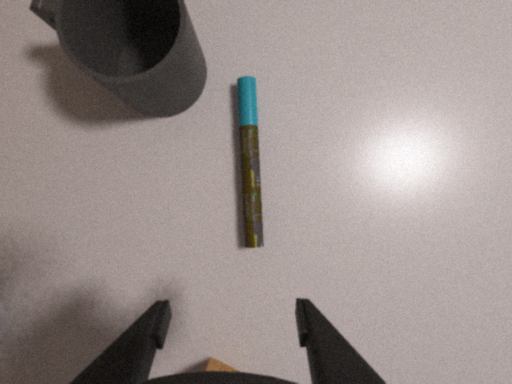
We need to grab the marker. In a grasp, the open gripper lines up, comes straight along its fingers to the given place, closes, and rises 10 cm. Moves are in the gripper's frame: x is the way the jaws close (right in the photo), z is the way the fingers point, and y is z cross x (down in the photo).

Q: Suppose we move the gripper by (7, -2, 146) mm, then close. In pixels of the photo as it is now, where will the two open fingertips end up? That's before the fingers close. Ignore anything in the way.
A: (219, 162) and (282, 162)

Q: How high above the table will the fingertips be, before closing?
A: 10 mm

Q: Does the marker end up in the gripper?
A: Yes
